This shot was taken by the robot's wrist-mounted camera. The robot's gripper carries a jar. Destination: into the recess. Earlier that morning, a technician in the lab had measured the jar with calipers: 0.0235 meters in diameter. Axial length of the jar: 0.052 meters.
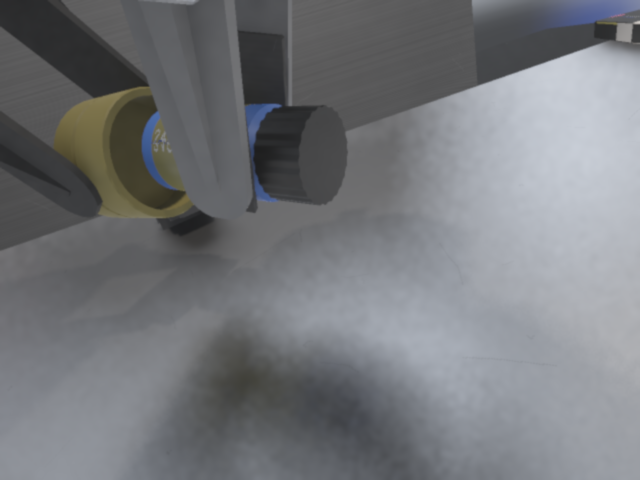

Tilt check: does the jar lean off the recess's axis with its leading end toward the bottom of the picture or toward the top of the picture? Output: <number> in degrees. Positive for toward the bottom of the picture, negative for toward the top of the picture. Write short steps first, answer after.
Leading end at (173, 149)
50 mm back along its center line: (319, 156)
If it were straight, that would be at (322, 130)
The difference has a component of 25.4 px toward the bottom of the picture
At about 4.47 px/mm, that's 25.4 / 4.47 = 5.7 mm
Its back end leans asin(5.7 / 50) = 7° that way, so its leading end points toward the top of the picture
Answer: -7
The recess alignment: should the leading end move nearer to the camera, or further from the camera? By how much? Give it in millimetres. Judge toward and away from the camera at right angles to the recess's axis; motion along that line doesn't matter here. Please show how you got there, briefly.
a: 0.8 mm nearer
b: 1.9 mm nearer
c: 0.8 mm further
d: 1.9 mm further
Leading end at (173, 149), recess at (162, 154)
Gap along the axis ≈ 2.6 mm
Pushed straight in, it lands at (167, 149)
Its miss has a component of 5.1 px further from the camera
Scale that way ≈ 2.74 px/mm
Offset = 5.1 / 2.74 = 1.9 mm
Answer: b
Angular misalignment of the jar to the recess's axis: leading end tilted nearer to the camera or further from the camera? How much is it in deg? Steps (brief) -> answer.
If it were straight, the jar would be seen about 41° from end-on
It's seen about 39° from end-on
Its back end leans 41 - 39 = 2° nearer to the camera, so its leading end points further from the camera
Answer: further, 2°
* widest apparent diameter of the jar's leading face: 68 px
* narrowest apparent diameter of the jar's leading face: 54 px
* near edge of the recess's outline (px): (111, 160)
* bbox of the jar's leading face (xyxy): [143, 114, 198, 182]
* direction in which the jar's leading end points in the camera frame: [-0.86, -0.15, 0.50]
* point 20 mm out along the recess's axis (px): (212, 148)
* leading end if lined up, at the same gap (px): (168, 153)
